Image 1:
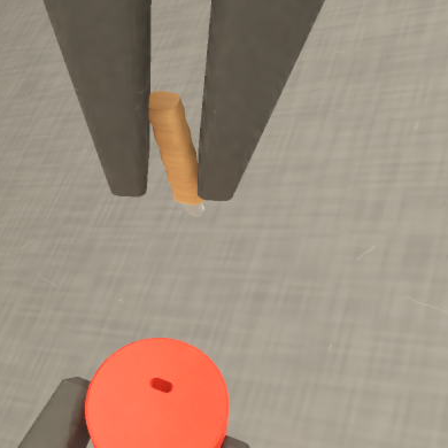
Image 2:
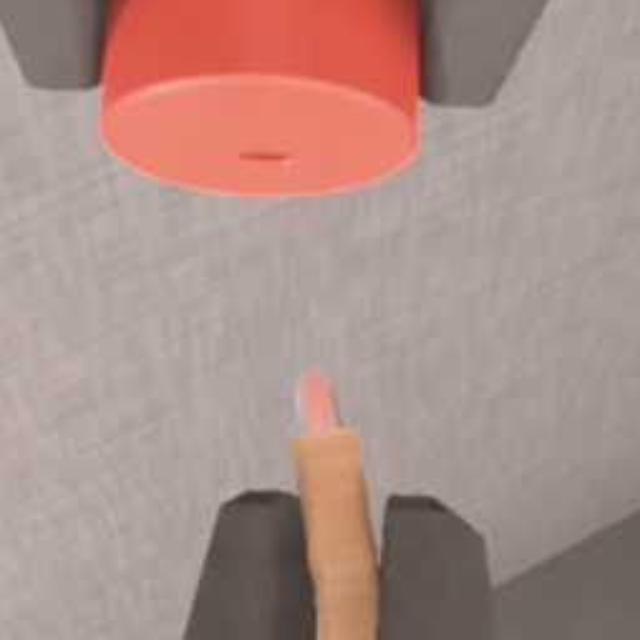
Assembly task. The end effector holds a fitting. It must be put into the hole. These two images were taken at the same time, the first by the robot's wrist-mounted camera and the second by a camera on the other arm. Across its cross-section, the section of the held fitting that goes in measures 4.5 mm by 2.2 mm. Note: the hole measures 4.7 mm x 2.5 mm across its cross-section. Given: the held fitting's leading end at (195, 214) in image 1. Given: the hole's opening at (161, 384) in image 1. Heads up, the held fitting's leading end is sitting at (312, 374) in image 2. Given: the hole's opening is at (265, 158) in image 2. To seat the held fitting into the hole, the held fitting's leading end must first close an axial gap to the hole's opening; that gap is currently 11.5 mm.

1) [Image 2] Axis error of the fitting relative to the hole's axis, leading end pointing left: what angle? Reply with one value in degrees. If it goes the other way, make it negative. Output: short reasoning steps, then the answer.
Leading end at (312, 374)
20 mm back along its center line: (344, 564)
If it were straight, that would be at (307, 567)
The difference has a component of 37.0 px right
At about 9.75 px/mm, that's 37.0 / 9.75 = 3.8 mm
Its back end leans asin(3.8 / 20) = 11° that way, so its leading end points left
=> 11

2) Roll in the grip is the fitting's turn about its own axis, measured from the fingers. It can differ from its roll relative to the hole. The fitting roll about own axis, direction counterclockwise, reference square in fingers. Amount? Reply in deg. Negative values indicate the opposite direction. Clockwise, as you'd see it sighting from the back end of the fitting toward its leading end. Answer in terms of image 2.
-22

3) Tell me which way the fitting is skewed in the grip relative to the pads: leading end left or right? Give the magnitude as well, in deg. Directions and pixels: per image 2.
left, 14°

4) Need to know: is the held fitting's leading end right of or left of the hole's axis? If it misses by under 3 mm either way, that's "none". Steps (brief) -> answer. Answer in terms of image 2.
Leading end at (312, 374), hole at (265, 158)
Gap along the axis ≈ 11.5 mm
Pushed straight in, it lands at (315, 270)
Its miss has a component of 53.9 px right
Scale that way ≈ 9.88 px/mm
Offset = 53.9 / 9.88 = 5.5 mm
=> right

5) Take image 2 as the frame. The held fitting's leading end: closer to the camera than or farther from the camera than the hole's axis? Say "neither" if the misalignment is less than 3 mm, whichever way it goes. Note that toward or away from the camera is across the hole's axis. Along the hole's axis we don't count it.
farther

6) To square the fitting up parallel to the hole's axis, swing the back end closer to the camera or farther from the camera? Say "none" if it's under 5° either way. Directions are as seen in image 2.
none

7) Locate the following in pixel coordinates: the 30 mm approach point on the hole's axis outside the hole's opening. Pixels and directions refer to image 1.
(154, 311)

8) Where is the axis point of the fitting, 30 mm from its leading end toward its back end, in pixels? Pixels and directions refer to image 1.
(167, 116)

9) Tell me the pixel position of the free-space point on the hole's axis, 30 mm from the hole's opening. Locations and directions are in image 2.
(251, 490)

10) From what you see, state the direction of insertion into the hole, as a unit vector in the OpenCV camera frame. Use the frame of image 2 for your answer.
[0.03, -0.91, 0.42]

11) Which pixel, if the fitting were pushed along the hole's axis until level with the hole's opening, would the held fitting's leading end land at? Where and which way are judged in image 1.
(196, 243)

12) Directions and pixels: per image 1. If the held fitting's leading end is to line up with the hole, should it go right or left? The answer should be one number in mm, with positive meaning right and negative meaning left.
-8.8

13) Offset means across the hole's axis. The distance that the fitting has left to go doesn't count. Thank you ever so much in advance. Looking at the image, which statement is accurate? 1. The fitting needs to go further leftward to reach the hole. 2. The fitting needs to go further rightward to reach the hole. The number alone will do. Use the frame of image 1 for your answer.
1

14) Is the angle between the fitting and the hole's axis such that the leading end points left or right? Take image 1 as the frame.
right

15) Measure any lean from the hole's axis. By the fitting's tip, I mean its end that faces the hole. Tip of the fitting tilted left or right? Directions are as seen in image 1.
Right
